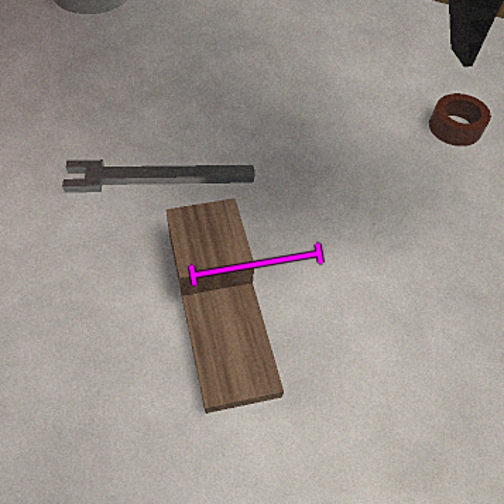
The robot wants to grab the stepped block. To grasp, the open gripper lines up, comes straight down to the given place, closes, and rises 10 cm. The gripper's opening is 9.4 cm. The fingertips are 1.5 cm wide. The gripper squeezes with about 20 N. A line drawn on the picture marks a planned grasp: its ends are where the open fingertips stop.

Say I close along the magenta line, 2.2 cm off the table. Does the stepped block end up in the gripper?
No
